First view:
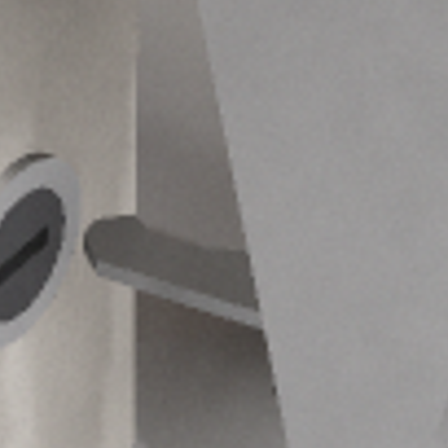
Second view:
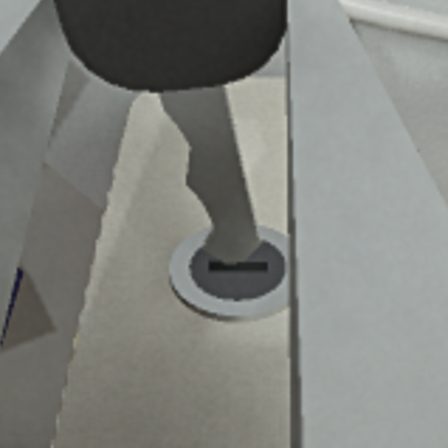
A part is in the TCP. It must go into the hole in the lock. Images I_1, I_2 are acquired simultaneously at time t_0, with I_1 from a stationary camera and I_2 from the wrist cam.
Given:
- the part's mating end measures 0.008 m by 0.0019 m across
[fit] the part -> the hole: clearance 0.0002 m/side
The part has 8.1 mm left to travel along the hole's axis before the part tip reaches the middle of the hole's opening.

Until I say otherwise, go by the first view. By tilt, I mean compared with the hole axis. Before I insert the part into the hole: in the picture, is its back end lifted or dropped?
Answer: Lifted

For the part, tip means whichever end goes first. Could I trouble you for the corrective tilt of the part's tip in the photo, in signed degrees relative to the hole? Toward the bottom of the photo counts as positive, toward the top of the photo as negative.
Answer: -6°

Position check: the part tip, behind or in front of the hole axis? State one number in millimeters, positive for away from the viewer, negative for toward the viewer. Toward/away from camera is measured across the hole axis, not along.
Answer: -4

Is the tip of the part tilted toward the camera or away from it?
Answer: toward

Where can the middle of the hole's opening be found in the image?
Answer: (21, 256)

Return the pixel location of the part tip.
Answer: (88, 234)

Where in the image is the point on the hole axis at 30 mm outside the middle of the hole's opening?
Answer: (280, 374)

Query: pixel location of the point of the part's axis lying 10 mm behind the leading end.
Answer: (184, 265)

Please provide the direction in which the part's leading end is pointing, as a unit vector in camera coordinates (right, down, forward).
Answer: [-0.87, -0.36, 0.35]

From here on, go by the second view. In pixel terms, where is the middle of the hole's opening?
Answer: (237, 267)

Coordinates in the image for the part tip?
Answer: (234, 258)

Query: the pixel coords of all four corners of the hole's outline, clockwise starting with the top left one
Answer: (209, 261), (267, 262), (266, 272), (208, 271)

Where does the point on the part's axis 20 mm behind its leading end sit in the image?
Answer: (205, 146)

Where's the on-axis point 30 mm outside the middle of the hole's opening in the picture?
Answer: (233, 104)

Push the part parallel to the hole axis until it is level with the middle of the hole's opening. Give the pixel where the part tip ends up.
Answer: (236, 297)

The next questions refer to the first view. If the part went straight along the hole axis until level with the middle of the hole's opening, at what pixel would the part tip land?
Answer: (20, 204)
